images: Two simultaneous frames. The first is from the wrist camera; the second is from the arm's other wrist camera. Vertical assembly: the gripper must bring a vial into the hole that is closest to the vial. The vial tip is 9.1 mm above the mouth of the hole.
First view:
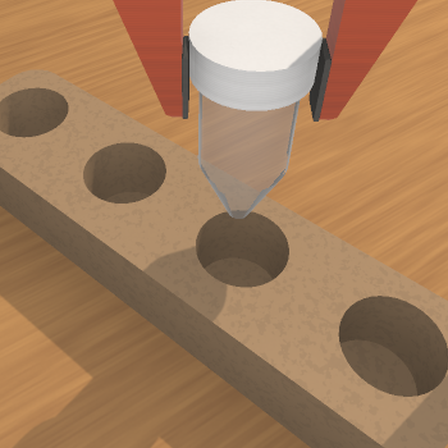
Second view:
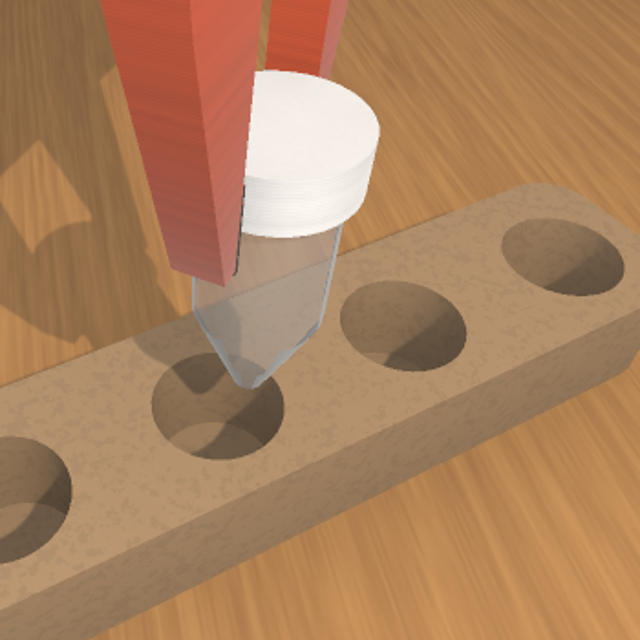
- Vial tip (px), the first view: (238, 210)
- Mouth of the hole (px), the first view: (242, 246)
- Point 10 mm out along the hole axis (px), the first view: (245, 224)
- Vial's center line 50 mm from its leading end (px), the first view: (252, 55)
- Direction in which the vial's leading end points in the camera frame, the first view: [0.01, 0.70, 0.71]
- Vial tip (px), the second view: (248, 376)
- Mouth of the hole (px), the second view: (217, 403)
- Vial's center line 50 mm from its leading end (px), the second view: (275, 154)
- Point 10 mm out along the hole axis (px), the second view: (218, 370)
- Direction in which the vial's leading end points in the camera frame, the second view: [0.01, 0.70, 0.71]
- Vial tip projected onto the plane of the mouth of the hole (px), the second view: (245, 406)
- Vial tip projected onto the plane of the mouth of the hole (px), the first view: (235, 231)
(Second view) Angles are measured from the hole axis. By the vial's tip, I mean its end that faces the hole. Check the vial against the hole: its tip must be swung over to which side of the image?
Right
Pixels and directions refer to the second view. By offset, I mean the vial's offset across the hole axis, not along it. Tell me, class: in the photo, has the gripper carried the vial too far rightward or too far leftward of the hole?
It has carried it too far rightward.
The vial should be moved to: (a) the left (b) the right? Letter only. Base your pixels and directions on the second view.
a
